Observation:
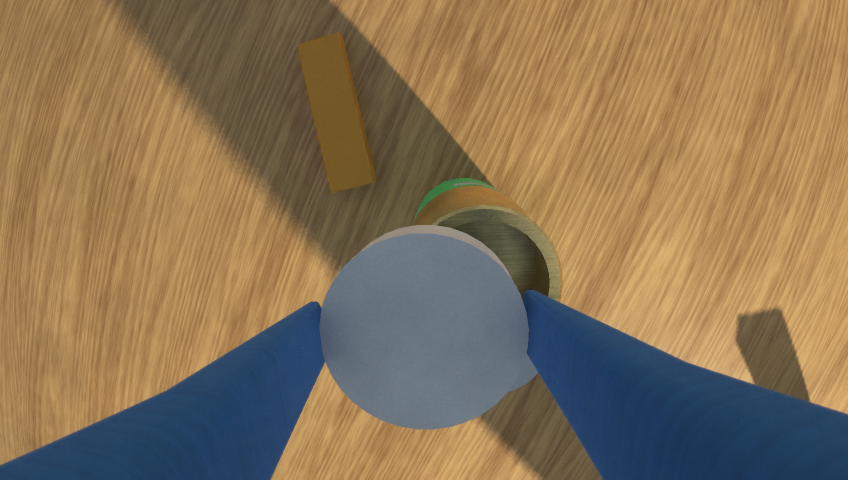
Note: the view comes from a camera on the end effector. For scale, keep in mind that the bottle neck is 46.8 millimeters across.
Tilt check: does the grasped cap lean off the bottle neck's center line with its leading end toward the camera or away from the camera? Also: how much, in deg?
2° away
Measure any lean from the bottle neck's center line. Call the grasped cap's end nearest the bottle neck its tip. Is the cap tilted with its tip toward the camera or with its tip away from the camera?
It's tilted 2° with its tip away from the camera.
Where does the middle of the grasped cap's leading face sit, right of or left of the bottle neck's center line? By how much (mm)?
16.8 mm left
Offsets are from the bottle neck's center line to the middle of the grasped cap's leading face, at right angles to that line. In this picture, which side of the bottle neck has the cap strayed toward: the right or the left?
It has strayed toward the left.
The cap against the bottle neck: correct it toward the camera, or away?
toward the camera
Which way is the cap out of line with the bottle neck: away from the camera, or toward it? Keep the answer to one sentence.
It is out of line away from the camera.
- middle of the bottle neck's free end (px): [483, 287]
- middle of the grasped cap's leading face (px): [426, 317]
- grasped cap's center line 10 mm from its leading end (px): [424, 329]
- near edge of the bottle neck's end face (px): [476, 209]
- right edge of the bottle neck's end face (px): [560, 278]
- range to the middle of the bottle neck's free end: 13.6 cm
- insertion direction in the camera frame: [0.03, -0.18, 0.98]
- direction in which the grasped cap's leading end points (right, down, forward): [0.06, -0.15, 0.99]
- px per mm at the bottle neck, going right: 3.5
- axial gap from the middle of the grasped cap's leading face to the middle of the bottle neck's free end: 7.4 mm
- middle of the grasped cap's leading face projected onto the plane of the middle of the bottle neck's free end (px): [427, 308]
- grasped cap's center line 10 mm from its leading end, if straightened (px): [425, 330]
